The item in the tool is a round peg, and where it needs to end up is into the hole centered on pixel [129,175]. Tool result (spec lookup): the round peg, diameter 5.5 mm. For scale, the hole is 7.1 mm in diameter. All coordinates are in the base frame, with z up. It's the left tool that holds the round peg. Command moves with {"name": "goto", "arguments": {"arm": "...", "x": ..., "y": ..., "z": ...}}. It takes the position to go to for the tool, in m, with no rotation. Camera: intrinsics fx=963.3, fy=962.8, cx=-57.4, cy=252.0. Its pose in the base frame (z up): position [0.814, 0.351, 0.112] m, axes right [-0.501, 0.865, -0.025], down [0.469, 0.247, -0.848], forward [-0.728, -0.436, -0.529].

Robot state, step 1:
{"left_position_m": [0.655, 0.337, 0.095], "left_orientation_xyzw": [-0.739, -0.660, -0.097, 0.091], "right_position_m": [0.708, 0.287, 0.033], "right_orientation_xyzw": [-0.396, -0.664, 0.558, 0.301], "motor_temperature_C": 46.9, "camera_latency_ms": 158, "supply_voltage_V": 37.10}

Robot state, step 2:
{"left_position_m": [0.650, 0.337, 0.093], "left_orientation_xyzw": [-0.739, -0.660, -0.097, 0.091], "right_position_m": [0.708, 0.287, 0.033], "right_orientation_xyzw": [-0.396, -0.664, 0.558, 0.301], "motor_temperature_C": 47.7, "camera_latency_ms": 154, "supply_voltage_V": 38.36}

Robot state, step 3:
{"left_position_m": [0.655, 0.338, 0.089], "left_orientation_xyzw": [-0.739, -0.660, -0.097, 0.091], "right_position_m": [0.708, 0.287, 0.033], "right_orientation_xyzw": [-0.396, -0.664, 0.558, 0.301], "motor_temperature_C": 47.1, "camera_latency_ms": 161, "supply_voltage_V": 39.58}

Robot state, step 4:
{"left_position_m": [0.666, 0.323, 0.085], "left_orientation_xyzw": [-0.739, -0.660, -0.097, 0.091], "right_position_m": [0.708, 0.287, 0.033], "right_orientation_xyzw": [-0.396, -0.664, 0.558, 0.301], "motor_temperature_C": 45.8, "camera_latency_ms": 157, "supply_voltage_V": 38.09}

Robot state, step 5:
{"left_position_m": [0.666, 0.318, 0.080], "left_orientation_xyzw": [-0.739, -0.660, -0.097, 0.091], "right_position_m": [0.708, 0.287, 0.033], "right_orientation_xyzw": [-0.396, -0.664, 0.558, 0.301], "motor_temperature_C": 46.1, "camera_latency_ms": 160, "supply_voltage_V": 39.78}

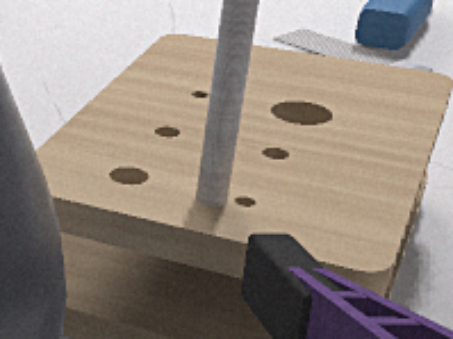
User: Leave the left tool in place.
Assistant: {"name": "goto", "arguments": {"arm": "left", "x": 0.666, "y": 0.318, "z": 0.080}}

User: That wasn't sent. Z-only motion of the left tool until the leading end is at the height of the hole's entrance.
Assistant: {"name": "goto", "arguments": {"arm": "left", "x": 0.666, "y": 0.318, "z": 0.080}}
